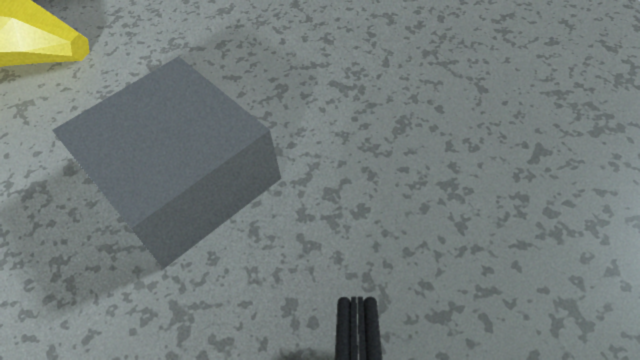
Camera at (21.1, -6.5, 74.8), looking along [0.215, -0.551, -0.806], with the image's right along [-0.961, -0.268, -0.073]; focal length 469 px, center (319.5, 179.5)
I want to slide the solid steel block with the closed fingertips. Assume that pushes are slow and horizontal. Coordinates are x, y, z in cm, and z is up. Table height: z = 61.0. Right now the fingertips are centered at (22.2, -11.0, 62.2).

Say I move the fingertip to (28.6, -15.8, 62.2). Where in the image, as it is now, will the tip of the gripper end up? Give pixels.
(214, 144)

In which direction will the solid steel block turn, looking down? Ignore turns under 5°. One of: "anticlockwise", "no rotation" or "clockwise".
anticlockwise
